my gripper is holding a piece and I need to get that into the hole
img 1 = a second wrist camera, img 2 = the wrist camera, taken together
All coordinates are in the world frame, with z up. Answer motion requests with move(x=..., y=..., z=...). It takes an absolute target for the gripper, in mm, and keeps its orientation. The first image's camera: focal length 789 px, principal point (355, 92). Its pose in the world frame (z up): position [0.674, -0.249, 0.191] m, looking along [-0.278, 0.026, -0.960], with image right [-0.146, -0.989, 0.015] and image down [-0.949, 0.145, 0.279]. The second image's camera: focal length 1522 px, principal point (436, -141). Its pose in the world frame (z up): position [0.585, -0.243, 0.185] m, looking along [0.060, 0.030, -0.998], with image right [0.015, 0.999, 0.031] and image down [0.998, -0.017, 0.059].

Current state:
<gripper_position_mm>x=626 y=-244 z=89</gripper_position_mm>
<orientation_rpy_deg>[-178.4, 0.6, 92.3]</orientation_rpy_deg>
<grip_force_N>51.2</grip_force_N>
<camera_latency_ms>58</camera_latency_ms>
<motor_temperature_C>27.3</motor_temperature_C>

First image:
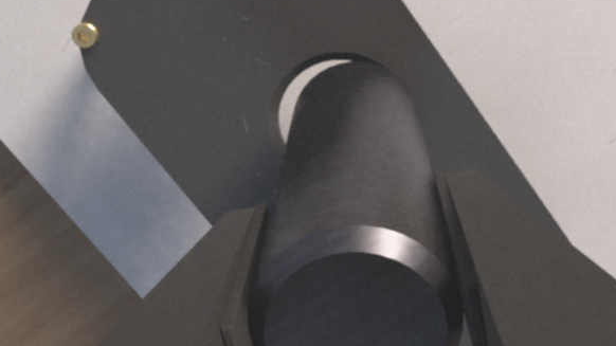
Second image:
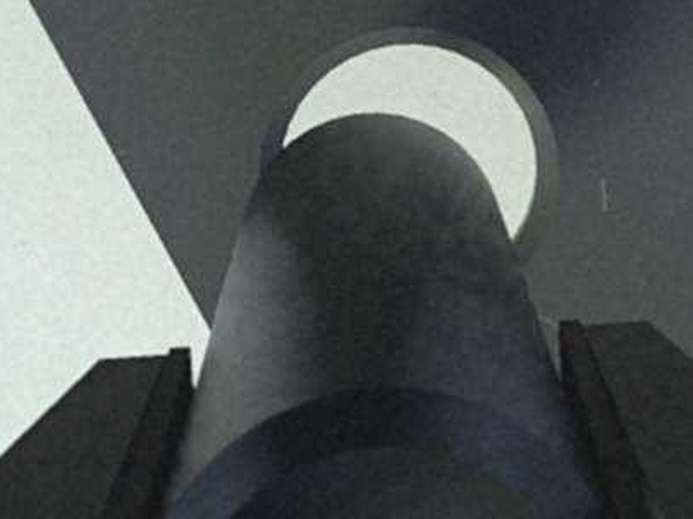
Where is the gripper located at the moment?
x=626 y=-244 z=89
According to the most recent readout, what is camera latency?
58 ms
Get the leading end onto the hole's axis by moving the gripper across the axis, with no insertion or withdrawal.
move(x=623, y=-240, z=89)
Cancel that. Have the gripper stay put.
move(x=626, y=-244, z=89)
